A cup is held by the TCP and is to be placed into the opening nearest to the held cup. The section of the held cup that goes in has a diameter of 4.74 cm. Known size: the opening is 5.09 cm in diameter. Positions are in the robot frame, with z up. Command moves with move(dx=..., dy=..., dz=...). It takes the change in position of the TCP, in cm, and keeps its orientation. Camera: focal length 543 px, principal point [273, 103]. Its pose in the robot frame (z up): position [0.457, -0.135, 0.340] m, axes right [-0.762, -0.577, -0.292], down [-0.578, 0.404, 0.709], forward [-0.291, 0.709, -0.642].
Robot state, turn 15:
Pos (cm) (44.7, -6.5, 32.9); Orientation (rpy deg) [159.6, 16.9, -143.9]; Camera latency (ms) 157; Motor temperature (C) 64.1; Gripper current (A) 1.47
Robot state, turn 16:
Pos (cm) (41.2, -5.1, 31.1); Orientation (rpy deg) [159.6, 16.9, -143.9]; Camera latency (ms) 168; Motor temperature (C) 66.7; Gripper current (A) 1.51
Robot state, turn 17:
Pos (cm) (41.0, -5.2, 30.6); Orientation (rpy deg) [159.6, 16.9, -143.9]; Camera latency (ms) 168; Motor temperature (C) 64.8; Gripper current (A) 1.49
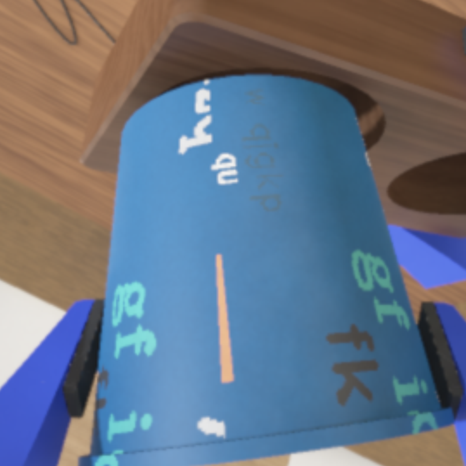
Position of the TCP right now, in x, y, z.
(41.0, -5.2, 30.6)
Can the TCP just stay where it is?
move(dx=0.0, dy=0.0, dz=0.0)
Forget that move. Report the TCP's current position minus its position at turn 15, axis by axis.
(-3.7, 1.3, -2.3)
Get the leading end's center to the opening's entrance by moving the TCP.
move(dx=-0.4, dy=0.0, dz=-0.6)
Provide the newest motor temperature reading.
64.8 C
